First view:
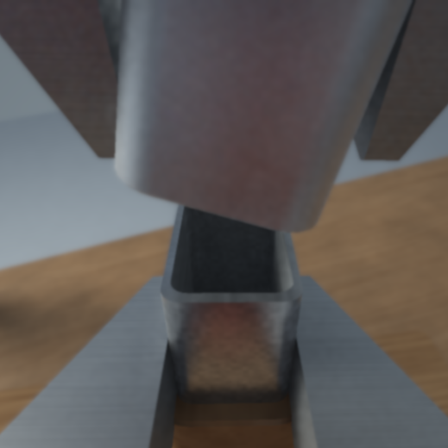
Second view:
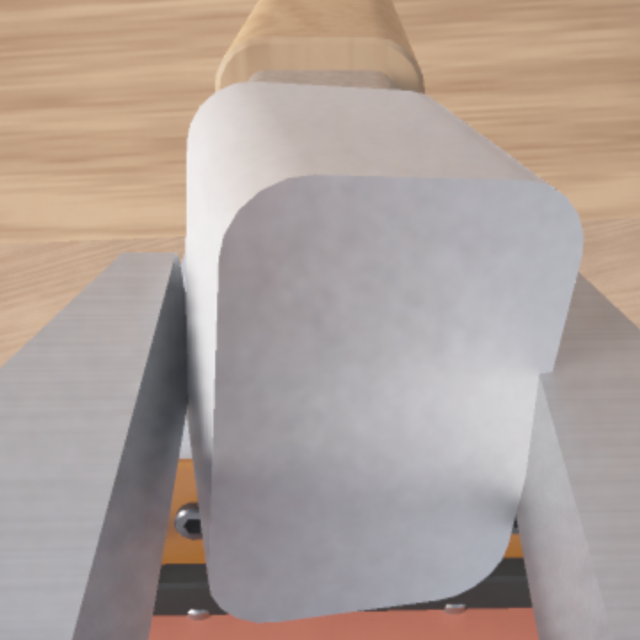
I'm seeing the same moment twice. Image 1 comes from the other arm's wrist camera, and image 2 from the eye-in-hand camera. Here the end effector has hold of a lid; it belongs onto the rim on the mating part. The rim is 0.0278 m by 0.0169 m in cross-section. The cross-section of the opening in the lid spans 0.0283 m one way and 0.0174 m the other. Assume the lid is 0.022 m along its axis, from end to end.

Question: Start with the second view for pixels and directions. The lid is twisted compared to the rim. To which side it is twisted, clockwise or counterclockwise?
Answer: Clockwise

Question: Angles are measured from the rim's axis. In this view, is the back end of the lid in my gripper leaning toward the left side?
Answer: No

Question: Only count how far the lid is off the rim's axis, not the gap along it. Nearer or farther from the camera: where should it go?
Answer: farther

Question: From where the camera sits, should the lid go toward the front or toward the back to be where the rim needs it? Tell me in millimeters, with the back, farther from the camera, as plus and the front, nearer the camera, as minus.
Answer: +2.8 mm

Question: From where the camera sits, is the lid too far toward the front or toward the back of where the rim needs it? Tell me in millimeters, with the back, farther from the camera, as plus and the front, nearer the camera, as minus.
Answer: -2.8 mm

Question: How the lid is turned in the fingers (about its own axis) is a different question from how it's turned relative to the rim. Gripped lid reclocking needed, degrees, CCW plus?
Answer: +6°

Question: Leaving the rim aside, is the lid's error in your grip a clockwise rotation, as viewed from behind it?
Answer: Yes

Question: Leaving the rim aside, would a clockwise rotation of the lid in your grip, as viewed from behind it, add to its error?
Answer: Yes
